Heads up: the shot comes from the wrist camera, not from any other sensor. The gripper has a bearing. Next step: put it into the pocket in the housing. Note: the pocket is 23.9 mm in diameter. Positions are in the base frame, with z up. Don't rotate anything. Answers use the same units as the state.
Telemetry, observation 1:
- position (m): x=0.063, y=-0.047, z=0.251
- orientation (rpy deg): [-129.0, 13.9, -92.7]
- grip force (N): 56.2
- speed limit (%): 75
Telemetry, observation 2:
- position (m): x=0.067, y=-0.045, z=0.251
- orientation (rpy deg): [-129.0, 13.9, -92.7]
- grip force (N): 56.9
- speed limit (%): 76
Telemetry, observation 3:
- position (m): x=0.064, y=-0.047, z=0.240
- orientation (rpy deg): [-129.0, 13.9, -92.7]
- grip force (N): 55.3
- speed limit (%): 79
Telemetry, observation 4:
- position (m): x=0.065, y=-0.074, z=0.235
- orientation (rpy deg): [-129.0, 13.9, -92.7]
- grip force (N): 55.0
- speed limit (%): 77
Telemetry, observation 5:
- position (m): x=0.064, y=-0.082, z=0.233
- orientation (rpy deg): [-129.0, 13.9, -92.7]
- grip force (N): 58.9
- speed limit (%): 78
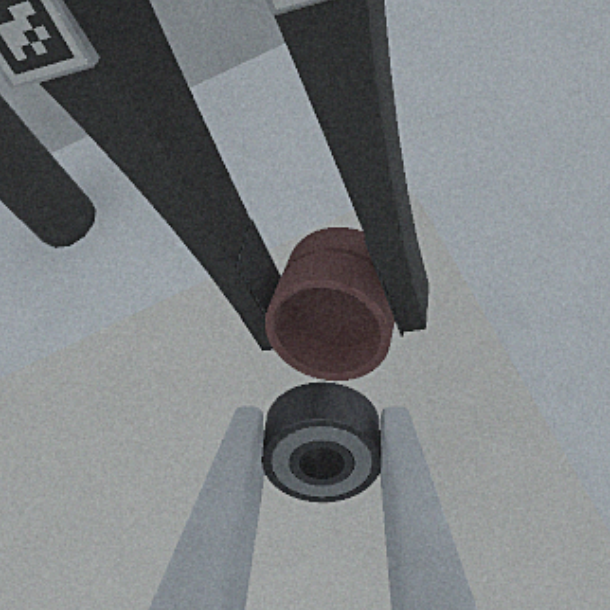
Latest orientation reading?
[-129.0, 13.9, -92.7]

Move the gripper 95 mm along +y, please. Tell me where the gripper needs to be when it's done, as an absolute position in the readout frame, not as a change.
x=0.064, y=0.013, z=0.233
